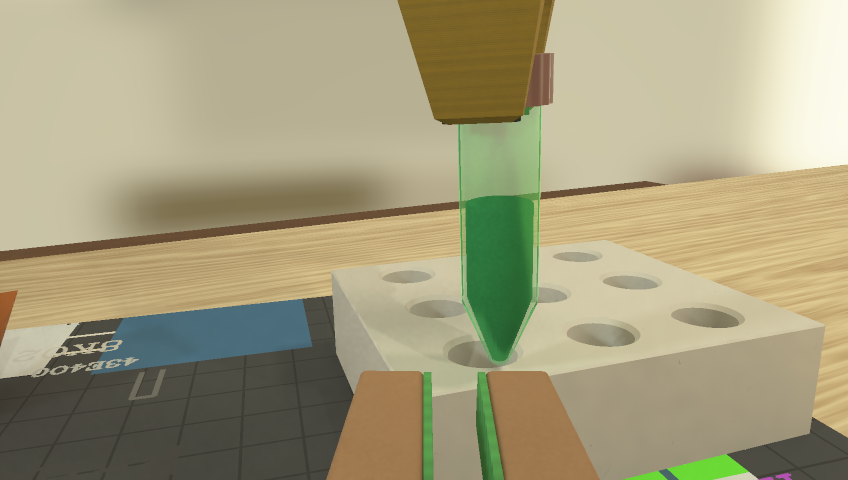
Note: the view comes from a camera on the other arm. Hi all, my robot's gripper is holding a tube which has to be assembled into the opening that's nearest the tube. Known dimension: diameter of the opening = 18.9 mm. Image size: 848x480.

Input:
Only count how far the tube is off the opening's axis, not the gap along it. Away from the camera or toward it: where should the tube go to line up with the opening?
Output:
Away from it
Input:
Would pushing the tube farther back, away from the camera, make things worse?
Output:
No
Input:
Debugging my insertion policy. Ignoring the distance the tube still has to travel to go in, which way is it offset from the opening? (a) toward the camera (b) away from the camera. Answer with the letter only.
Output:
a
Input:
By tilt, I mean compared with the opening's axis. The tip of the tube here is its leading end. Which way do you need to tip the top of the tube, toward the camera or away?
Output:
away
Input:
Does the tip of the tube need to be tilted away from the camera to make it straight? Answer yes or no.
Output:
no
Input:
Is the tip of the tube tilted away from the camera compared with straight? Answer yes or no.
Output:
yes
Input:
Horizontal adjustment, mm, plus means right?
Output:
-4 mm
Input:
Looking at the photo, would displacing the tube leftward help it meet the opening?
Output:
Yes
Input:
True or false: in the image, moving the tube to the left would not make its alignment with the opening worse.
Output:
True
